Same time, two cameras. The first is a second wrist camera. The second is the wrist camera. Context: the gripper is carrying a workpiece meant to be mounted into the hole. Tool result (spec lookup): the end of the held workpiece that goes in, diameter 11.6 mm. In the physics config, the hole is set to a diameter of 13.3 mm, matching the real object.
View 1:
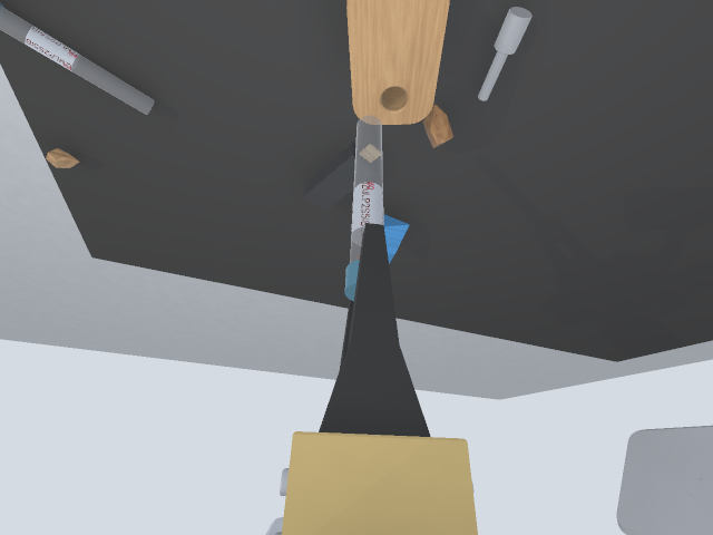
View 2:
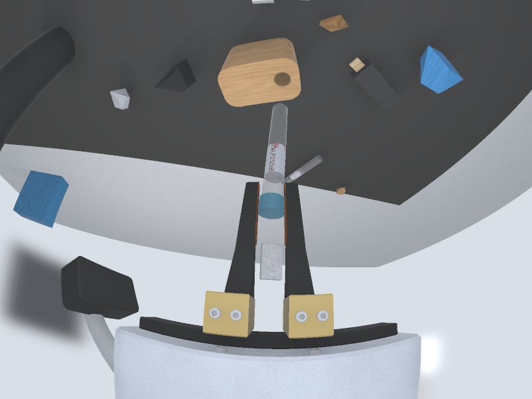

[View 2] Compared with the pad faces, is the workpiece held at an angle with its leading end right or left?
Right

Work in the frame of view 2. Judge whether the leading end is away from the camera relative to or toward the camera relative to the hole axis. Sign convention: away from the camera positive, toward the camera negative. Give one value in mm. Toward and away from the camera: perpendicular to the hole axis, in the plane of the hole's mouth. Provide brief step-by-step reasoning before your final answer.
View 2: leading end at [280, 108], hole at [282, 79]
View 1: leading end at [369, 125], hole at [394, 100]
Let g be the gap along the axis, d the offset away from view 2's camera, and s the offset to the right in view 2
s ≈ -2.9 mm
In view 2 it looks 22.8 mm out along the axis: 0.47 g + 0.88 d + 0.02 s = 22.8
In view 1 it looks 9.5 mm out along the axis: 0.56 g - 0.16 d + 0.81 s = 9.5
Solving: g = 24.8 mm, d = 12.7 mm
=> 12.7

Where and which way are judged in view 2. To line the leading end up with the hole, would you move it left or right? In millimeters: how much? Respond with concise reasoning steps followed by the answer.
Leading end at [280, 108], hole at [282, 79]
Gap along the axis ≈ 24.8 mm
Pushed straight in, it lands at [279, 92]
Its miss has a component of 3.5 px left
Scale that way ≈ 1.2 px/mm
Offset = 3.5 / 1.2 = 2.9 mm
=> Right, 2.9 mm
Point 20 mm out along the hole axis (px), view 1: [395, 126]
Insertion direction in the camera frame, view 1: [0.03, -0.87, 0.50]
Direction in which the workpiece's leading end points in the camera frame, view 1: [0.03, -0.83, 0.55]
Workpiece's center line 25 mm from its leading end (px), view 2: [278, 129]
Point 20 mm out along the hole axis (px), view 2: [283, 91]
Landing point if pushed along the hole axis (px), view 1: [370, 92]
